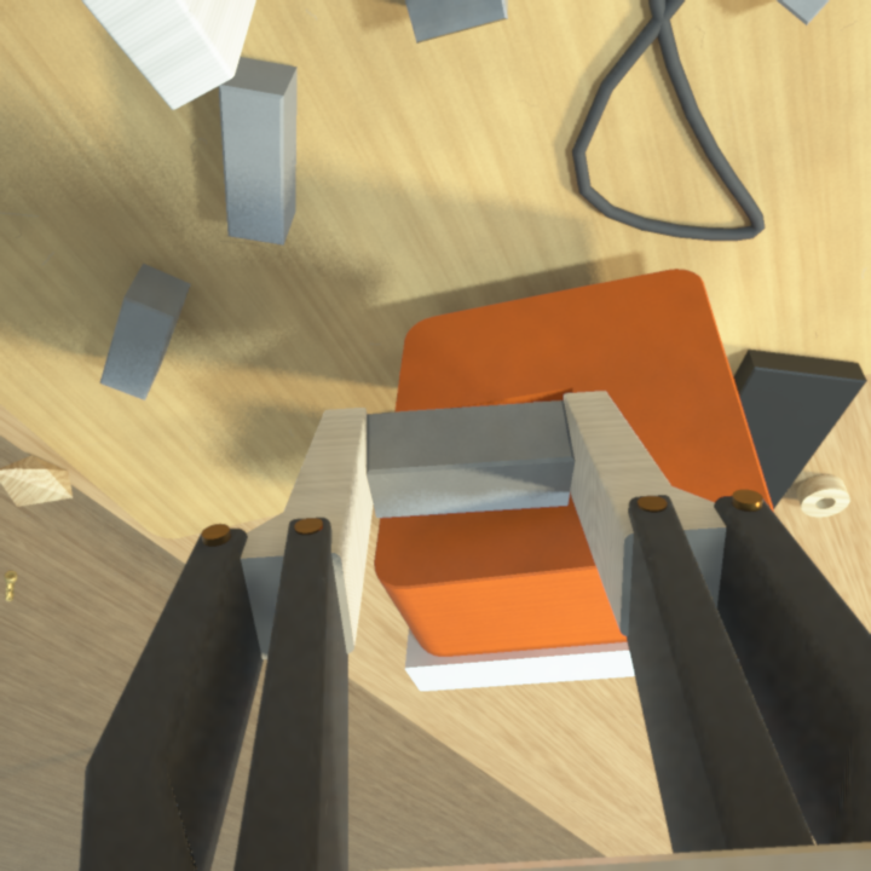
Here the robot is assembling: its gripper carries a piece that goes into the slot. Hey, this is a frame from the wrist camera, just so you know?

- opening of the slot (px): [490, 423]
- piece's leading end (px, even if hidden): [469, 483]
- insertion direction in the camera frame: [0.29, 0.67, 0.69]
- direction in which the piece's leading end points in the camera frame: [0.05, 0.58, 0.81]
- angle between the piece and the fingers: 61°
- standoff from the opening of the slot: 8.3 mm
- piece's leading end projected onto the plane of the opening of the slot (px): [477, 504]
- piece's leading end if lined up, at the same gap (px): [483, 402]

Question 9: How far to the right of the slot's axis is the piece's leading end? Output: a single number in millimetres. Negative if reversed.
-10.4

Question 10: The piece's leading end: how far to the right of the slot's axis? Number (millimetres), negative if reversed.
-10.4

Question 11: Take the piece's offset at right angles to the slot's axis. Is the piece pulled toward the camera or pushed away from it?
pulled

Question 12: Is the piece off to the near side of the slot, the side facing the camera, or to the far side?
near

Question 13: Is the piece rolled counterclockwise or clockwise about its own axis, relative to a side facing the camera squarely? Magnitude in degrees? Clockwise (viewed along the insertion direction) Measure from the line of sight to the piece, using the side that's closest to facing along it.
2° counterclockwise

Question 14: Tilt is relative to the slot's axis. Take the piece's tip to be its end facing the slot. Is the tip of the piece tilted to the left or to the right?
The tip is tilted to the left.

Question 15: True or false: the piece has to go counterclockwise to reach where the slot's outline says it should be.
False.

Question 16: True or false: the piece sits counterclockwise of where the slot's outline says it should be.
True.

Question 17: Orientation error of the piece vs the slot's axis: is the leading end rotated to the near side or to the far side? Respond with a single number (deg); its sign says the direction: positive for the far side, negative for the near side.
11

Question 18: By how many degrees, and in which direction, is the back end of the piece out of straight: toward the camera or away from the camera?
11°, toward the camera
